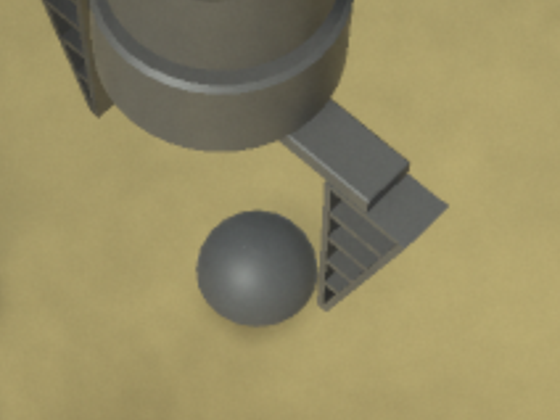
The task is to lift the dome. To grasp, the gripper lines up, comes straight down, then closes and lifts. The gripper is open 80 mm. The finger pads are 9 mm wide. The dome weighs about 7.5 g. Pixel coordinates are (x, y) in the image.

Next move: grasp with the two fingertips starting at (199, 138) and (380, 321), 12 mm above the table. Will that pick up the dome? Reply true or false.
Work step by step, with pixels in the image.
Way in: clear.
The fingers overlap it by 5 mm from their tips.
They meet a corner or a slope.
That's too steep for friction to hold.
Answer: false
